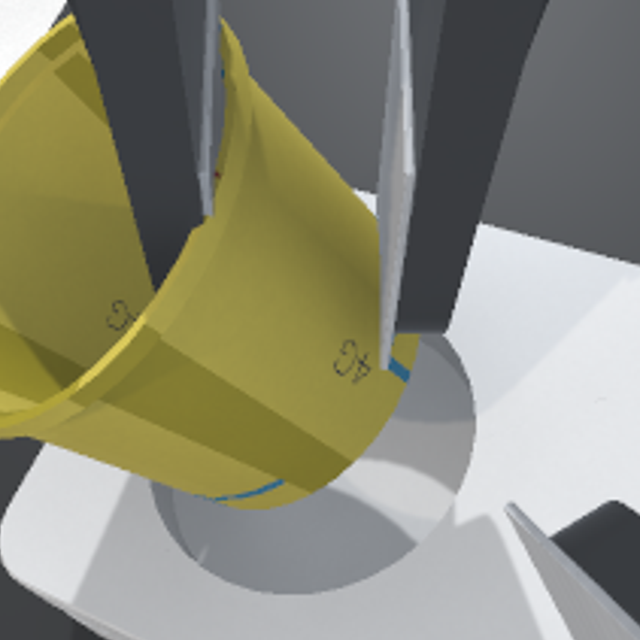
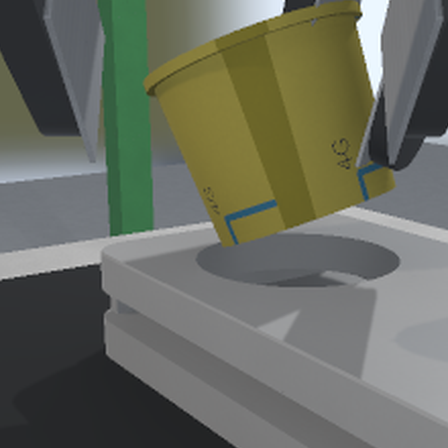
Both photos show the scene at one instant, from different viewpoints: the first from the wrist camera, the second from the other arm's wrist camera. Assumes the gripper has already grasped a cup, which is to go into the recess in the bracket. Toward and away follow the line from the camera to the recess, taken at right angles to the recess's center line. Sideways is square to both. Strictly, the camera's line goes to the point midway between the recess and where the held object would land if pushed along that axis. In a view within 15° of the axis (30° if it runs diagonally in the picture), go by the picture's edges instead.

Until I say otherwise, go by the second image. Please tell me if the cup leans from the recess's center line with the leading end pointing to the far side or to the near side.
Near side
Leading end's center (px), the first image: [285, 359]
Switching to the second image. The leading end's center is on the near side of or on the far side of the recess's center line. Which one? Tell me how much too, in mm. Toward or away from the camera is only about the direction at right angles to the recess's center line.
5.7 mm to the far side
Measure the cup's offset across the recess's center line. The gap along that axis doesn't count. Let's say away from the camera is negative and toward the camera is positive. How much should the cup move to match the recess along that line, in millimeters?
+5.7 mm
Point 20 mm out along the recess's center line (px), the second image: [298, 150]
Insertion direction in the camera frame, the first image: [0.26, 0.35, 0.90]
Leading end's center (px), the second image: [308, 216]
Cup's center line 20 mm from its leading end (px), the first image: [158, 275]
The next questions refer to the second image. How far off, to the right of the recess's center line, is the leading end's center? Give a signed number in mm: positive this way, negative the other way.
2.0
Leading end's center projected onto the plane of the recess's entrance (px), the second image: [307, 249]
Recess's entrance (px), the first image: [306, 433]
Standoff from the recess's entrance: 6.6 mm
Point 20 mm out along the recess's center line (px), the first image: [252, 344]
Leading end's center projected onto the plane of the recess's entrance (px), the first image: [301, 387]
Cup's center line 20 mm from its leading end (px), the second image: [274, 116]
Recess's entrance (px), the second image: [297, 257]
